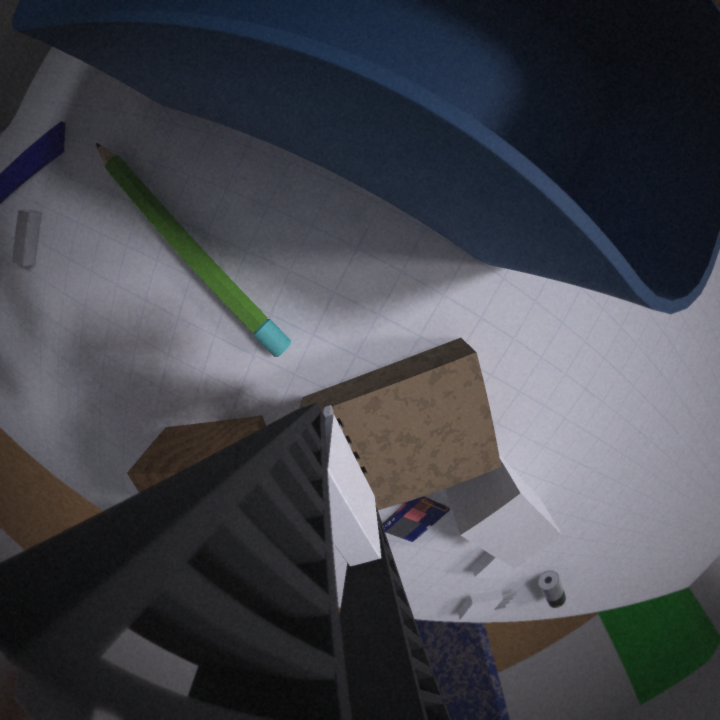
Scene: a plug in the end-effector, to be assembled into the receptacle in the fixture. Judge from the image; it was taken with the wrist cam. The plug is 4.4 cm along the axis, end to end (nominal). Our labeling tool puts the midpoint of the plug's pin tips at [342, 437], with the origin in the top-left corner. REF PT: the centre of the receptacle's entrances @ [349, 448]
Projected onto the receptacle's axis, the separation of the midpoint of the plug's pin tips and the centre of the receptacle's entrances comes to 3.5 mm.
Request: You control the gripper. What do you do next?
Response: Tilt the plug's back end 5 degrees to the far side, pivoting on its tip. Shift the plug 3 mm right and 8 mm to the far side. Then push it straight in.
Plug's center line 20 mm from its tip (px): [341, 469]
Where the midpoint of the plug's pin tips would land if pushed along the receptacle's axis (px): [343, 432]
